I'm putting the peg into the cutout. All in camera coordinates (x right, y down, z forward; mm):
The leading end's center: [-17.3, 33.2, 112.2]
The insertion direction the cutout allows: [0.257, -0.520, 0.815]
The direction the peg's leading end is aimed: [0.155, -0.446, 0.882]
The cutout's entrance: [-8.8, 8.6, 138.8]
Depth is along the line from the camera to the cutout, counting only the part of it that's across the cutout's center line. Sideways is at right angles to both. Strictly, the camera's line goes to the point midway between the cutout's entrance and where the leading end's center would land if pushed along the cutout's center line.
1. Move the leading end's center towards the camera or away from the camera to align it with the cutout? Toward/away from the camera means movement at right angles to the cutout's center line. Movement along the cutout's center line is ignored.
Towards

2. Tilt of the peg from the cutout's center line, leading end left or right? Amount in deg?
3 degrees left

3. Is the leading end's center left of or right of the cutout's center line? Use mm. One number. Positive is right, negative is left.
+3.4

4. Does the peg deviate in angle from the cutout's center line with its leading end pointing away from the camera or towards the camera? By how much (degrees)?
8 degrees away
